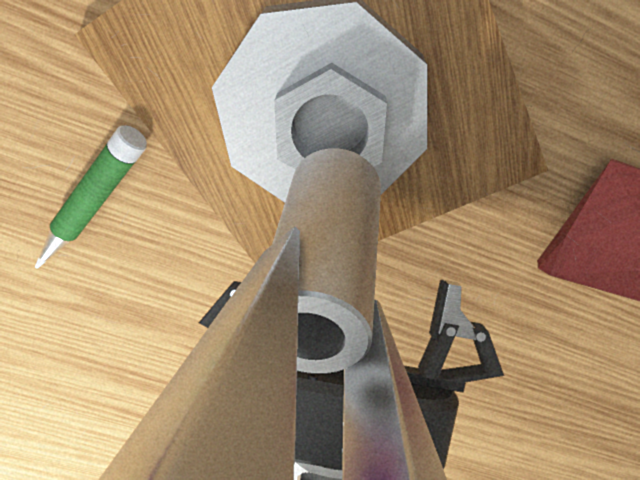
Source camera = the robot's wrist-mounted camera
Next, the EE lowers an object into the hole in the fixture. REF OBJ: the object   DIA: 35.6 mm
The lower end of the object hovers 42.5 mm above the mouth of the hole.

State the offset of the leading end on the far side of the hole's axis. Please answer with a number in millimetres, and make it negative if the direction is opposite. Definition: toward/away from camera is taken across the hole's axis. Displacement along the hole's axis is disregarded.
4.7
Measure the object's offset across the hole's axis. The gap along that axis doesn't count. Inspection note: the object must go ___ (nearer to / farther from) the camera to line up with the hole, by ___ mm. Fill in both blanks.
Nearer to, 4.7 mm
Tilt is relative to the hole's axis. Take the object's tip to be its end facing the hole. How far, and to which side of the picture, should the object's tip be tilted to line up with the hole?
4° to the left
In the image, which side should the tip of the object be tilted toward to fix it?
Left
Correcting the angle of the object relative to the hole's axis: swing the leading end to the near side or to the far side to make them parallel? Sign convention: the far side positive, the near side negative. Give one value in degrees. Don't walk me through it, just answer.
5
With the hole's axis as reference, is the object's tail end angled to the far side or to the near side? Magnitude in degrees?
far side, 5°
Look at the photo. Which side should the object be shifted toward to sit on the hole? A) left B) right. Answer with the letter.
A
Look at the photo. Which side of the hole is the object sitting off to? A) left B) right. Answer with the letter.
B
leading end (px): (336, 187)
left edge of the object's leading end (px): (292, 182)
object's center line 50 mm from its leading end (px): (320, 273)
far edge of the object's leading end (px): (333, 222)
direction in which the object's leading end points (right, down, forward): [0.12, -0.64, 0.76]
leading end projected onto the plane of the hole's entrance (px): (338, 142)
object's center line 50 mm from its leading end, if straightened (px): (331, 265)
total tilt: 6°
